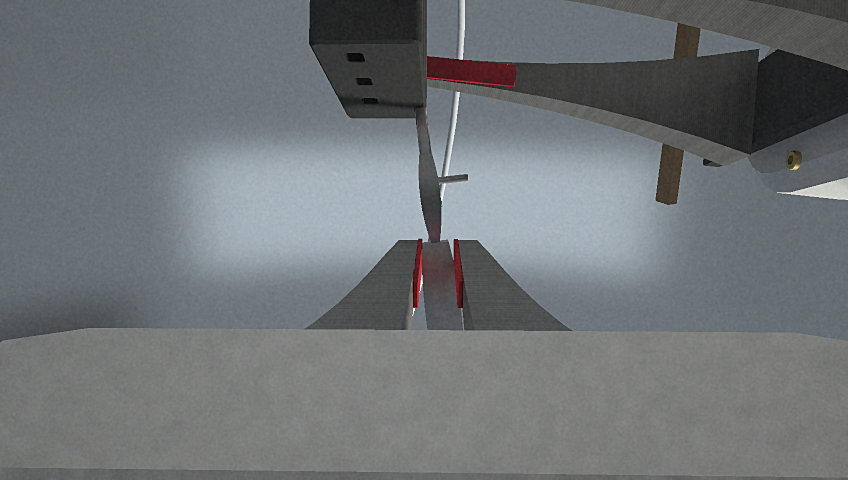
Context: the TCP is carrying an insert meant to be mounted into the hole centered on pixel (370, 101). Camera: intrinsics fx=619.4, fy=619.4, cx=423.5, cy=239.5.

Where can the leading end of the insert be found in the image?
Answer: (420, 108)

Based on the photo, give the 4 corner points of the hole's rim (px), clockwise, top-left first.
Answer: (361, 98), (376, 98), (378, 104), (364, 104)

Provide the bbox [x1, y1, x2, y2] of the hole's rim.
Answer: [361, 98, 378, 104]

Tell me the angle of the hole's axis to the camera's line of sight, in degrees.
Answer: 73

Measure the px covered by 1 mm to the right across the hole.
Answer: 4.0

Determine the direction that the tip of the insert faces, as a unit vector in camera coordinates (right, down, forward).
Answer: [-0.11, -0.99, -0.07]

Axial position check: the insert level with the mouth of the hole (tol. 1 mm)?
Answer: yes

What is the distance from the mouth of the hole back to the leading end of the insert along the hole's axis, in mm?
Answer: 0.6

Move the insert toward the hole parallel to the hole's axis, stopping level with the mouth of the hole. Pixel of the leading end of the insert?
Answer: (420, 106)

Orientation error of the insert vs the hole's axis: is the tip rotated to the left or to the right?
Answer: left

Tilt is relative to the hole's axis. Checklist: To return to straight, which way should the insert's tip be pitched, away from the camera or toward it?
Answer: The tip should be pitched 8° away from the camera.

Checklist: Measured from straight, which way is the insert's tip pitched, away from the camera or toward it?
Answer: The tip is pitched 8° toward the camera.

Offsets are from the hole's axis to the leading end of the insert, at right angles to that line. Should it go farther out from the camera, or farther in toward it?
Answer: Farther in toward the camera, 4.0 mm.

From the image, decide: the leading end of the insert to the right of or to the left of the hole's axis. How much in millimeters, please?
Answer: 12.9 mm right

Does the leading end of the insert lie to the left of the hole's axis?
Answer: no
